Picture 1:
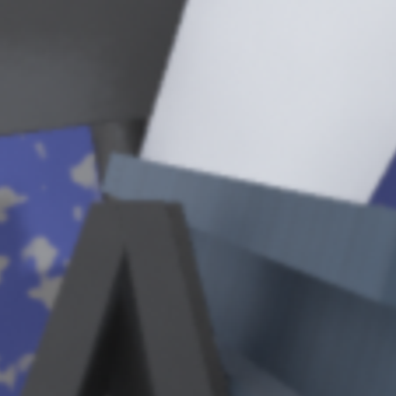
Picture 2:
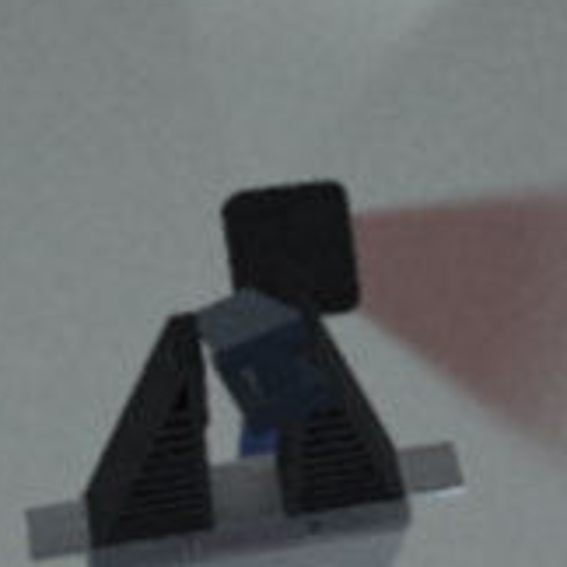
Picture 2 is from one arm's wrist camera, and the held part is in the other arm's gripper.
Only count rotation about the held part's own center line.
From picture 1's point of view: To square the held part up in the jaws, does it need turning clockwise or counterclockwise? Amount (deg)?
counterclockwise, 16°
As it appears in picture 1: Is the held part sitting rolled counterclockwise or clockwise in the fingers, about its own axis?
clockwise
